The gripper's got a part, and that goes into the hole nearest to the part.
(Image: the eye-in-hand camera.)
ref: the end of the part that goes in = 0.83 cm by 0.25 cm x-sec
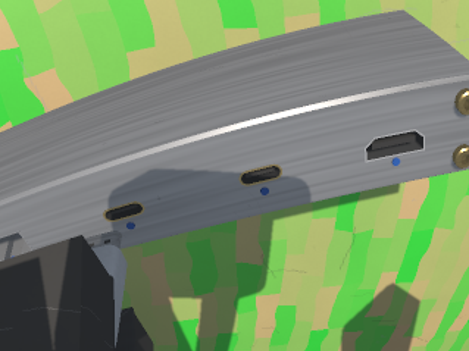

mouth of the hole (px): x=123, y=211
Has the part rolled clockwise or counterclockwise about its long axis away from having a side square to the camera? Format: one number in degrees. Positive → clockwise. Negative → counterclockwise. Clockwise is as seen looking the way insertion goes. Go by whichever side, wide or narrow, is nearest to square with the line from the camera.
-31
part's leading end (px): x=103, y=237
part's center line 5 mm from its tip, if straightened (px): x=102, y=254
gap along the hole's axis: 11.7 mm
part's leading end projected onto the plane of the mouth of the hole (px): x=105, y=202
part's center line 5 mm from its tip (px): x=100, y=253
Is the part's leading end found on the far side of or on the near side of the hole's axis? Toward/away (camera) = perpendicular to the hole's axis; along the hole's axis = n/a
near side
